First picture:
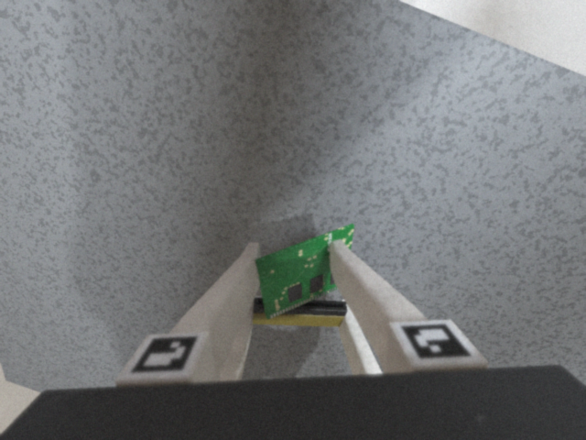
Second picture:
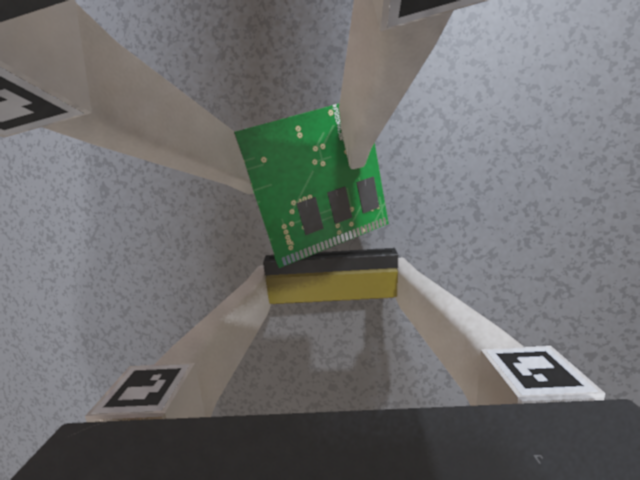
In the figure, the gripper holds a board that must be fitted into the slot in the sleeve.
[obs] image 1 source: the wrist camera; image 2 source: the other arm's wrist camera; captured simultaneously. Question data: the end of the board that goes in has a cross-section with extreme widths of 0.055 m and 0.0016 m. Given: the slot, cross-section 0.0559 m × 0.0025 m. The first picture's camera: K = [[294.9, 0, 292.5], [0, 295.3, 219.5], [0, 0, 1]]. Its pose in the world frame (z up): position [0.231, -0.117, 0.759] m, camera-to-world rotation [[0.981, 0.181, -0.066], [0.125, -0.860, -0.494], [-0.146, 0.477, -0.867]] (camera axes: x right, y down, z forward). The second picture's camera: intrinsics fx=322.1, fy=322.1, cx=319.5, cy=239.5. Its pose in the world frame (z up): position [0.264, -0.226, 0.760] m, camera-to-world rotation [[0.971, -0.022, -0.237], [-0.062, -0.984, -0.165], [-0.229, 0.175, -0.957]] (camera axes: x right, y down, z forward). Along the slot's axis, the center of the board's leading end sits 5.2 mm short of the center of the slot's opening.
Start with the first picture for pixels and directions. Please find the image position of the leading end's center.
(307, 301)

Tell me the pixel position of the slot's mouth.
(301, 304)

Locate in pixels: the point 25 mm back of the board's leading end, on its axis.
(307, 278)

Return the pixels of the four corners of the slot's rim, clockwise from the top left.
(258, 300), (343, 304), (343, 307), (257, 303)

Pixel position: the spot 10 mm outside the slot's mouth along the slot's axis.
(303, 295)

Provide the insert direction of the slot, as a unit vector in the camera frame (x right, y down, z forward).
[-0.14, 0.71, 0.69]

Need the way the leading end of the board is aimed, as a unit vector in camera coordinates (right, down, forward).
[0.04, 0.72, 0.69]

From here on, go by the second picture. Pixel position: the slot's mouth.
(330, 254)

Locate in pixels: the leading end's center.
(336, 244)

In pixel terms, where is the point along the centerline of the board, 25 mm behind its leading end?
(323, 191)

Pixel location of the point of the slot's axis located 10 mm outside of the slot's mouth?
(328, 234)

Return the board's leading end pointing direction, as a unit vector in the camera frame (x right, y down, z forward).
[0.24, 0.89, 0.38]

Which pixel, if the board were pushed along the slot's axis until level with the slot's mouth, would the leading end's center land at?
(336, 254)

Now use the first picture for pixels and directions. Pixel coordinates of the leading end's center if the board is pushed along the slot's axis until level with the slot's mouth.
(306, 305)

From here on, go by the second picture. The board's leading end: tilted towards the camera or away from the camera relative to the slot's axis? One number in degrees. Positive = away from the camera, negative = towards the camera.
-1

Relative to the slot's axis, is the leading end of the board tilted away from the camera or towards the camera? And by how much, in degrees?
1° towards

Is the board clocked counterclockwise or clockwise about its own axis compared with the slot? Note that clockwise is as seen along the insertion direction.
counterclockwise

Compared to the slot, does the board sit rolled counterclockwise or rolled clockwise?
counterclockwise

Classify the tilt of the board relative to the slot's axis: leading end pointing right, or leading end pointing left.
right

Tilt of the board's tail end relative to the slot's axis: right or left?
left

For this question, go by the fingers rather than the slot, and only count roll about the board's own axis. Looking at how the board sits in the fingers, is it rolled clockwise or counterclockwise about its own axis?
counterclockwise

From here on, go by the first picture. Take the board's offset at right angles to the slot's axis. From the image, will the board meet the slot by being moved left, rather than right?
Yes

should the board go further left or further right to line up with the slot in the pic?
further left

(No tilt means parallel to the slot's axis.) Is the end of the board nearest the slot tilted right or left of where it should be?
right

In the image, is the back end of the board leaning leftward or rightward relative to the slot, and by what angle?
Leftward, 10°
